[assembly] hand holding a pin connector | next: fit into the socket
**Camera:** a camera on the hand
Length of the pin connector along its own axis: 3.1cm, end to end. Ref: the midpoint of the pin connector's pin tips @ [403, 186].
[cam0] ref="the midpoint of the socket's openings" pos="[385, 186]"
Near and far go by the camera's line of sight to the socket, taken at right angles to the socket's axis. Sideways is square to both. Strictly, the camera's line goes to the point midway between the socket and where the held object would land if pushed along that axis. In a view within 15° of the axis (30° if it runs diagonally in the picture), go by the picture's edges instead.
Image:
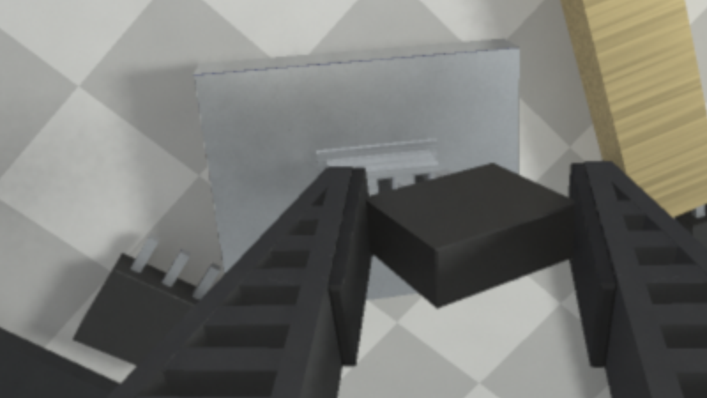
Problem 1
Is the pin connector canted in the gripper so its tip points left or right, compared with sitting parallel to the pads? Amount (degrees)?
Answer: left, 34°

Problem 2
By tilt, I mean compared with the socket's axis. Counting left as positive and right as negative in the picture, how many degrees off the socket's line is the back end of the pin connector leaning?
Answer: -20°

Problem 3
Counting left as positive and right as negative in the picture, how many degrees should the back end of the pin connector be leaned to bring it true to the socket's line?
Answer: 20°

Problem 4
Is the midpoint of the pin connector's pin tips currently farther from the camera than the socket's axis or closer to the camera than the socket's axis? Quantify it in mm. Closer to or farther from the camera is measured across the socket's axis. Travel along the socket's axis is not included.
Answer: closer, 9.3 mm

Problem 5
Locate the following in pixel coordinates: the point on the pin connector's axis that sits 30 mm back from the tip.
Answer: [509, 252]

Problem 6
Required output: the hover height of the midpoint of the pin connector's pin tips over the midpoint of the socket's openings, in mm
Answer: 24.7 mm

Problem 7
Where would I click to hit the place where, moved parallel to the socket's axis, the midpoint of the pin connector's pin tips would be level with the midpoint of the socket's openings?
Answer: [384, 143]
